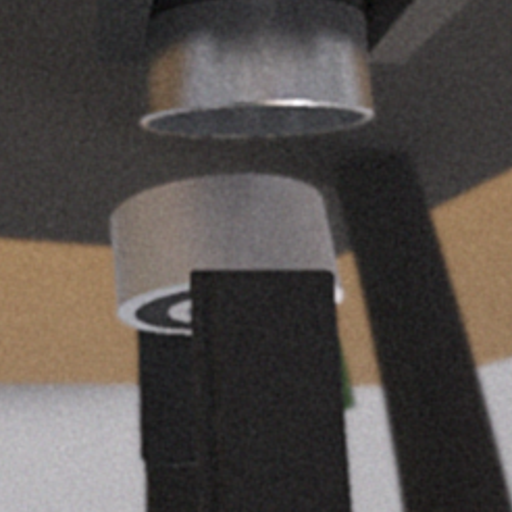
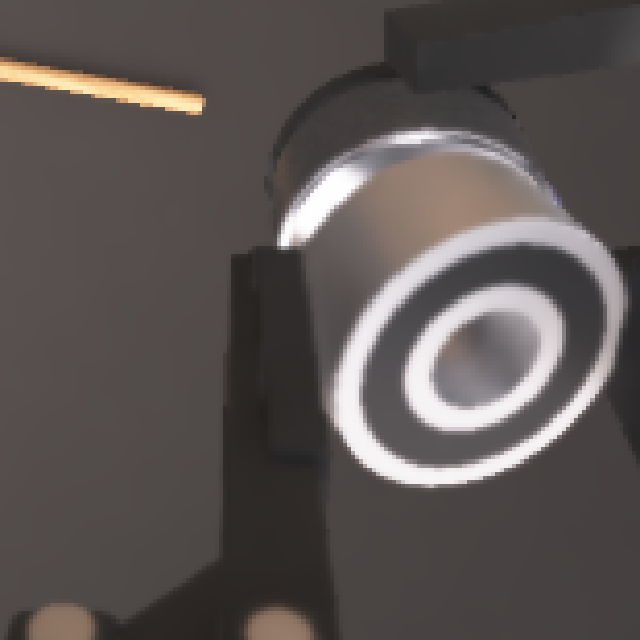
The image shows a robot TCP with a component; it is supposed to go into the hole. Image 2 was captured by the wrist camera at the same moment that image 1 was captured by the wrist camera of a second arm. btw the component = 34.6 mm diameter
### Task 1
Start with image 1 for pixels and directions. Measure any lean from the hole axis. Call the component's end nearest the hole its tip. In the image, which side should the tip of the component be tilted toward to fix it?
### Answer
Right

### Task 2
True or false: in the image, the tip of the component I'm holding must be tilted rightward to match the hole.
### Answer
True

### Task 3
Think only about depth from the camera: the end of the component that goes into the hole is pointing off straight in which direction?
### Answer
Away from the camera

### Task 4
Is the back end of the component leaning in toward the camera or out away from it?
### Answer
toward

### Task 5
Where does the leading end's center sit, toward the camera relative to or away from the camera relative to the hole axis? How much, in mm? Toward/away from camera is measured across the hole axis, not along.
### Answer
away, 1.2 mm

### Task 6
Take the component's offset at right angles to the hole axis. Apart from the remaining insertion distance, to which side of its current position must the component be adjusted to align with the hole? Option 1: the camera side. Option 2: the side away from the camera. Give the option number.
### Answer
1

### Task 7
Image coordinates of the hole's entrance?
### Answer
(253, 122)

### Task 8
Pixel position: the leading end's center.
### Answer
(214, 214)

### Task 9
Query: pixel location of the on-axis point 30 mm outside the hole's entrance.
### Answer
(264, 311)

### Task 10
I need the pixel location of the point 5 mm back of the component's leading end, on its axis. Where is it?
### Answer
(218, 244)

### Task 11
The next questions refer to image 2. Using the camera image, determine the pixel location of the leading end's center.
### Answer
(420, 282)

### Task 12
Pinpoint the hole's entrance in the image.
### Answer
(421, 260)

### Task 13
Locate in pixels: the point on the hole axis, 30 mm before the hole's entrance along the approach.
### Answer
(466, 409)

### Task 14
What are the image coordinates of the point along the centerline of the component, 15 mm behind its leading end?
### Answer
(484, 358)

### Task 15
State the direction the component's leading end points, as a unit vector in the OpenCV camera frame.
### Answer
[-0.30, -0.44, 0.85]

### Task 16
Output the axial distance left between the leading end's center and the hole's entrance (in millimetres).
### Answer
15.0 mm

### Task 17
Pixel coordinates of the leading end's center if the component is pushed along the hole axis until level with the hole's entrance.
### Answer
(401, 217)

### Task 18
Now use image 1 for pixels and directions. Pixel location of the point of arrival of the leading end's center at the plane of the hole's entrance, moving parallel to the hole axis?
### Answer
(210, 125)
